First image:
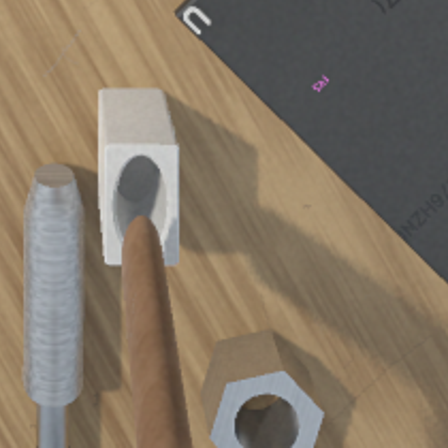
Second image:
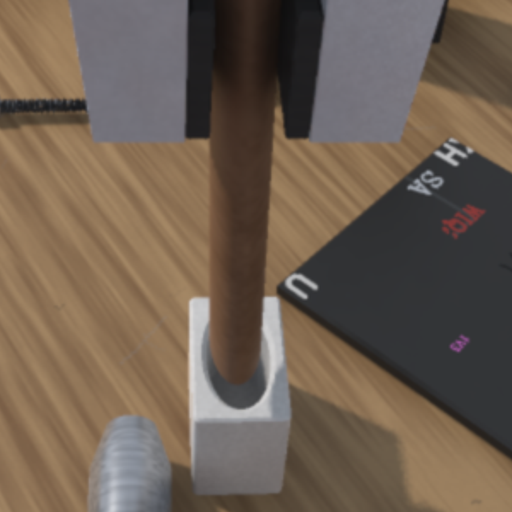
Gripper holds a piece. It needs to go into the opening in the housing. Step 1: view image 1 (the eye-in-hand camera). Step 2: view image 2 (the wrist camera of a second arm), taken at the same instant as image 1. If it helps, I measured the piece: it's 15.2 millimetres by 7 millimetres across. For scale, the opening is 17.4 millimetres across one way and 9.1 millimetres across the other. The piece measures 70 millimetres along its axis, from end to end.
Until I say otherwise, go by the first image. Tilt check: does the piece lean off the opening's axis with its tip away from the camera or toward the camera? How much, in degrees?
Toward, 1°
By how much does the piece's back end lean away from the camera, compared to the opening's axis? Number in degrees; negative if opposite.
1
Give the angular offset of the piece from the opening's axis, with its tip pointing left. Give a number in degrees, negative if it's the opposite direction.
-1
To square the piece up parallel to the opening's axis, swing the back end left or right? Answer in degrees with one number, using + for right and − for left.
1
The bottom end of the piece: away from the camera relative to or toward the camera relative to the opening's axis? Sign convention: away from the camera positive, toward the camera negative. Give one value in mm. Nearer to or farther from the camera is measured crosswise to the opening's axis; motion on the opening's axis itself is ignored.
3.1
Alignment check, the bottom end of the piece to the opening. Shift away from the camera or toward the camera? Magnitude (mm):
Toward, 3.1 mm
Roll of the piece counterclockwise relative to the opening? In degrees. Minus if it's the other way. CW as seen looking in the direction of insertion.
0
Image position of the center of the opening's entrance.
(141, 206)
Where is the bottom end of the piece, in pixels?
(141, 258)
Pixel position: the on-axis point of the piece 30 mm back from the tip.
(161, 428)
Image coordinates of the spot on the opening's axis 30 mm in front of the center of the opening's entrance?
(165, 344)
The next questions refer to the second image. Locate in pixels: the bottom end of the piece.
(235, 338)
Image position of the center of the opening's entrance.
(238, 355)
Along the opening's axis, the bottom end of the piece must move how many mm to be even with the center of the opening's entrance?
8.4 mm
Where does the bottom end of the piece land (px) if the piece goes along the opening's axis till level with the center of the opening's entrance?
(232, 374)
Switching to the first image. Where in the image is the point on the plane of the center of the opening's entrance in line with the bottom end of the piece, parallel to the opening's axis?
(136, 224)
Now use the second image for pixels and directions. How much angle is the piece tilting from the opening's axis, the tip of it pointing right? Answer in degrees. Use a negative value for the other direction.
1
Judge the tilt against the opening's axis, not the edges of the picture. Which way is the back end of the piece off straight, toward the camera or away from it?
Toward the camera, by 2°.
